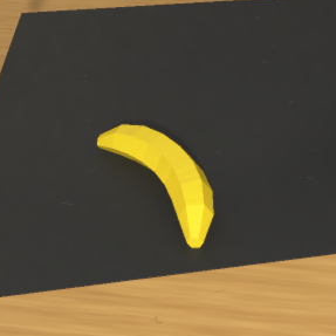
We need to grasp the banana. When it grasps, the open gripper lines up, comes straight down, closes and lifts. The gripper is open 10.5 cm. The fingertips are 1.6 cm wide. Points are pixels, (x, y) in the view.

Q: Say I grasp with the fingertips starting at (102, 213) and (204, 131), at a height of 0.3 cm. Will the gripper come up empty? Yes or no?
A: No
